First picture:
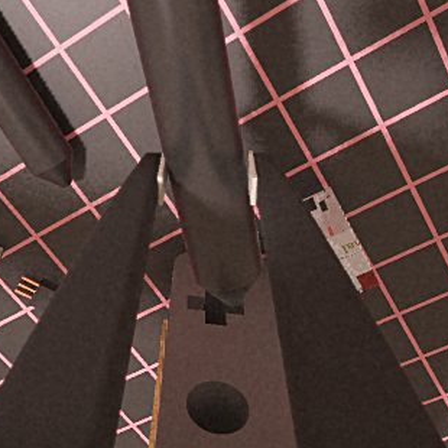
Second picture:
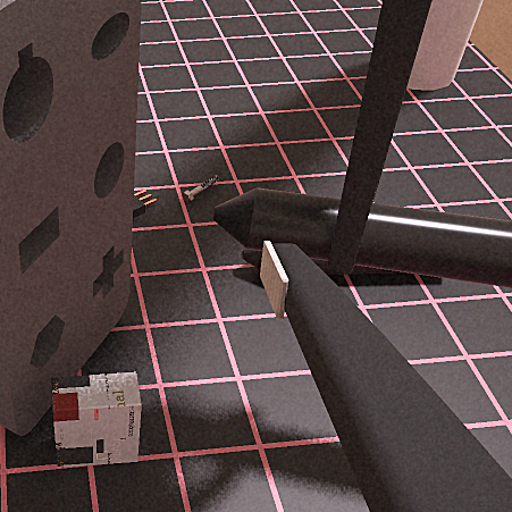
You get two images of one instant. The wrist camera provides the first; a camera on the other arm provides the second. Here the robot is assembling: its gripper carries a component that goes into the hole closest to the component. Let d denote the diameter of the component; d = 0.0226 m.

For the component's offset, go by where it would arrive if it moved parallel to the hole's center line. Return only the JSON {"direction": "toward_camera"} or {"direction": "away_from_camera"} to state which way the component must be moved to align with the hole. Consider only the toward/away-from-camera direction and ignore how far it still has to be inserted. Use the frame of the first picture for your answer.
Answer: {"direction": "toward_camera"}

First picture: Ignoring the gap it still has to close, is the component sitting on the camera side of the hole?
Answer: No

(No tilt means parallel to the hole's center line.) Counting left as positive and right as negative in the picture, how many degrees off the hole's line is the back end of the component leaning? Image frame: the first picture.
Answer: 17°

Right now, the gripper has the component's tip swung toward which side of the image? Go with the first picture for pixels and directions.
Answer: Right

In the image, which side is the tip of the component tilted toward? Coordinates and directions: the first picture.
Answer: Right

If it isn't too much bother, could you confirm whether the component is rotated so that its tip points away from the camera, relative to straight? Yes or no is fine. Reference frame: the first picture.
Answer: Yes

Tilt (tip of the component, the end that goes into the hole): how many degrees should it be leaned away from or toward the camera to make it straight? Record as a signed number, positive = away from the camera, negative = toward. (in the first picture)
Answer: -4°

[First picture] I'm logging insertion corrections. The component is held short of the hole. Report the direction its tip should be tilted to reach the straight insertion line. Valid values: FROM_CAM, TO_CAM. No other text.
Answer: TO_CAM

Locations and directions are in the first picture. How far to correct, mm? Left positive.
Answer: -1.1 mm
